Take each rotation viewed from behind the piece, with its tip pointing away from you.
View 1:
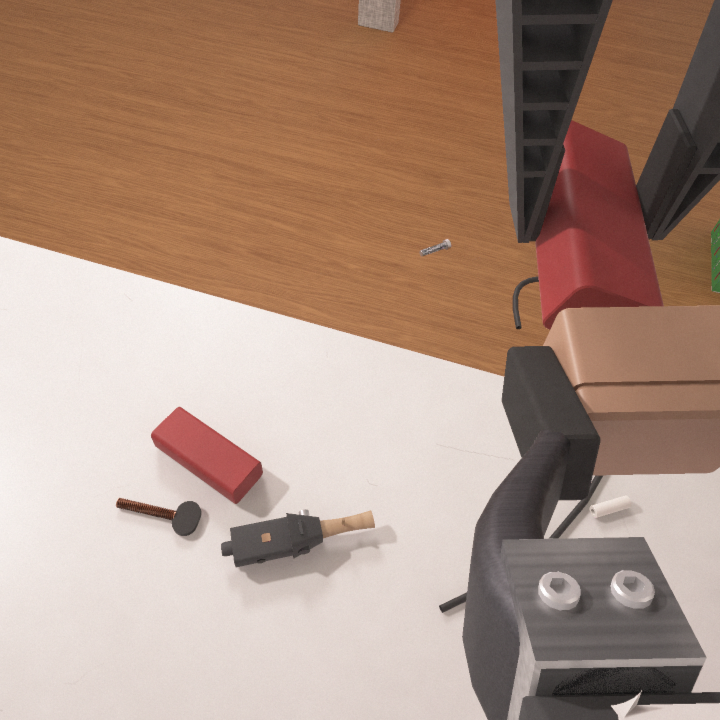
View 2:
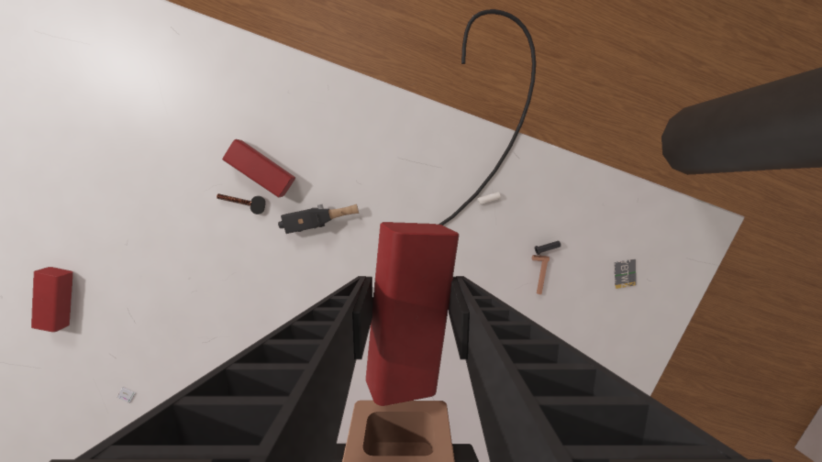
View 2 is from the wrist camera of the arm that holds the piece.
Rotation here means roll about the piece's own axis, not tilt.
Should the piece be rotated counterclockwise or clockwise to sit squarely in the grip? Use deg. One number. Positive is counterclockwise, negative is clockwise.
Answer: -22
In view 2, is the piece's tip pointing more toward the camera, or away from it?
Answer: away
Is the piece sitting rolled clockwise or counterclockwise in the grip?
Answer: counterclockwise
